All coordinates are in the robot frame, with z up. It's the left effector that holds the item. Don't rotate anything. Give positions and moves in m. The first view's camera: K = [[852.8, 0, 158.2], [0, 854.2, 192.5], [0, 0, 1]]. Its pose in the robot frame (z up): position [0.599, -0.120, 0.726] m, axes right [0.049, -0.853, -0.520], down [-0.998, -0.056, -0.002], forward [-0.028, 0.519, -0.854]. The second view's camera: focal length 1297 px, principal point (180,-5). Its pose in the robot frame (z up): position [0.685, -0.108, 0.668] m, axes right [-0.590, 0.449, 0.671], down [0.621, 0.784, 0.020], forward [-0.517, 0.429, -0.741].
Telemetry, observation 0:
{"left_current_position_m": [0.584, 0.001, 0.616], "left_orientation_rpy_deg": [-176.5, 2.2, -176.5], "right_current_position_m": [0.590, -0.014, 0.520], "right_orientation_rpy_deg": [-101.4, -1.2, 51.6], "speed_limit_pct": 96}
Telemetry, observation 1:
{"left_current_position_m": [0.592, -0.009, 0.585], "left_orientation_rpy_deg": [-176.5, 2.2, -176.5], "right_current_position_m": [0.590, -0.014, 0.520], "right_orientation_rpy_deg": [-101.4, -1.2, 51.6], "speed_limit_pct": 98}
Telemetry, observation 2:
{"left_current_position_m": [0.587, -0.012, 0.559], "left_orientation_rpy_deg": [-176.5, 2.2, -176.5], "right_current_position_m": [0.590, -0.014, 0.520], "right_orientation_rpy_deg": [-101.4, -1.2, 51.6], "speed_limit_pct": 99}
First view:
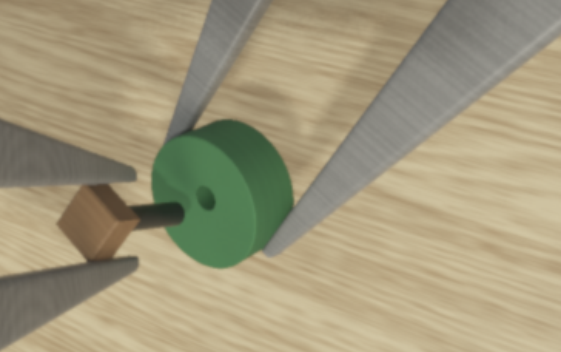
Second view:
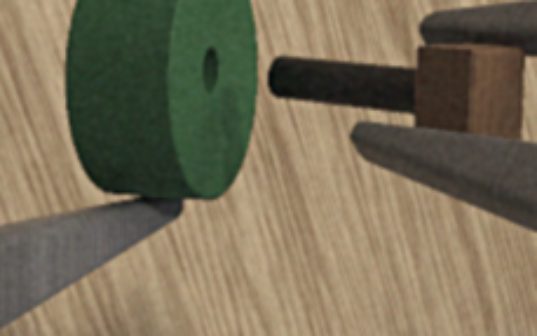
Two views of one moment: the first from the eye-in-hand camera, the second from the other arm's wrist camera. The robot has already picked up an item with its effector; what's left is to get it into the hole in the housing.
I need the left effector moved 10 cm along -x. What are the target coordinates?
[0.487, -0.012, 0.559]
